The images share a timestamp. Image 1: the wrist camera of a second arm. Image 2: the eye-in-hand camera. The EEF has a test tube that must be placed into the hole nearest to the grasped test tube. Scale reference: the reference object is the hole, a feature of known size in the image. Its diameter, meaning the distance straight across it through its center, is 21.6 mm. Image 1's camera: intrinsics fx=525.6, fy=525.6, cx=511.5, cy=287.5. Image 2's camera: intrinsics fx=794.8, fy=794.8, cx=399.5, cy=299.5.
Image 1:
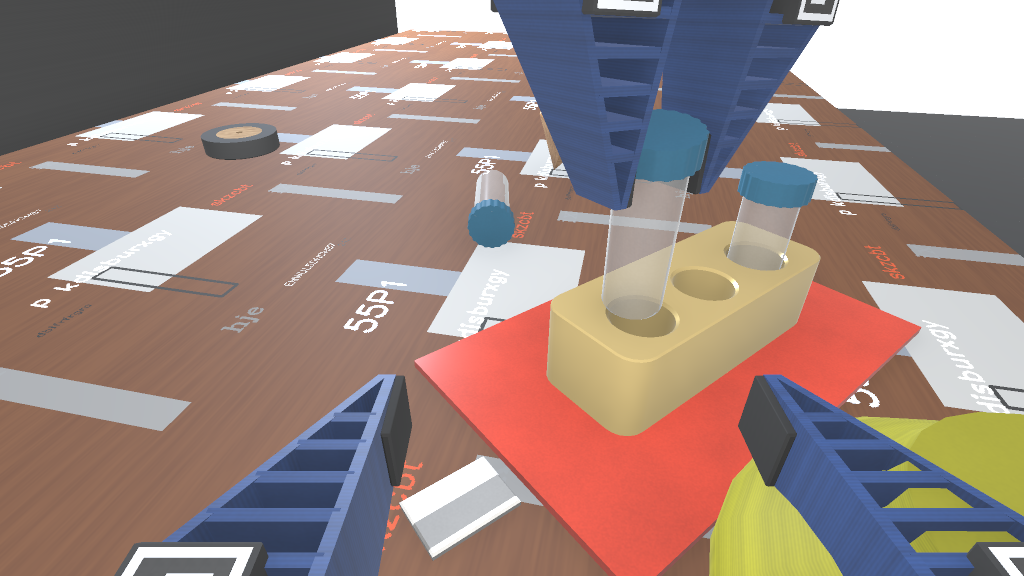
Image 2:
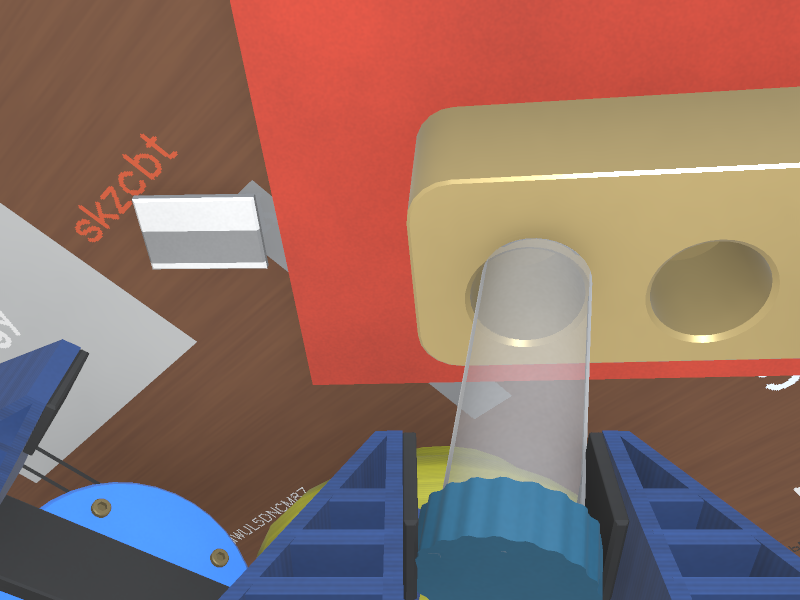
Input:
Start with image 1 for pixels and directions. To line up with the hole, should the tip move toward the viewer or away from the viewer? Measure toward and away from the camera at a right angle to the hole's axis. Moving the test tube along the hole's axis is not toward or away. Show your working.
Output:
Image 1: tip at [631, 300], hole at [642, 315]
Image 2: tip at [536, 277], hole at [527, 299]
Let g be the gap along the axis, d the offset away from image 1's camera, and s the offset to the right in image 1
s ≈ -4.2 mm
In image 1 it looks 4.1 mm out along the axis: 0.83 g + 0.56 d + 0.01 s = 4.1
In image 2 it looks 2.0 mm across the axis (right is positive): 0.85 d + 0.52 s = 2.0
Solving: g = 1.7 mm, d = 4.9 mm
Answer: Toward
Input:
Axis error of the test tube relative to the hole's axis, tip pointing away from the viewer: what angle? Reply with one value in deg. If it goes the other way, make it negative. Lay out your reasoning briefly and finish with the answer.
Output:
If it were straight, the test tube would be seen about 57° from end-on
It's seen about 48° from end-on
Its rear end leans 57 - 48 = 9° toward the viewer, so its tip points away from the viewer
Answer: 9
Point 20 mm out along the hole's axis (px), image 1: [651, 261]
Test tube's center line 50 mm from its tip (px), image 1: [653, 164]
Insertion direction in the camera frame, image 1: [-0.01, 0.84, 0.53]
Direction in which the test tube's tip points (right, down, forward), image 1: [0.03, 0.75, 0.66]
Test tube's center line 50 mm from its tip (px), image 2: [510, 517]
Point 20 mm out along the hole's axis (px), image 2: [534, 370]
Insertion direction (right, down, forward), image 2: [0.07, -0.60, 0.79]
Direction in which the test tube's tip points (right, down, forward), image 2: [0.19, -0.68, 0.71]
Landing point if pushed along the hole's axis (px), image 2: [536, 272]
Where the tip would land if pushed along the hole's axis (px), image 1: [630, 304]
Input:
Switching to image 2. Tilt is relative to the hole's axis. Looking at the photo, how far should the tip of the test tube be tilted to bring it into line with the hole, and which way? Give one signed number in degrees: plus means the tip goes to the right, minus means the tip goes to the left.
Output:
-8°
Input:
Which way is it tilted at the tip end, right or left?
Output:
right
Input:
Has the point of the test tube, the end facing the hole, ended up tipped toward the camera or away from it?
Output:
Toward the camera
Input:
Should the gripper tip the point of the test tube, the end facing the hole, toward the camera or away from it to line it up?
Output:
Away from it
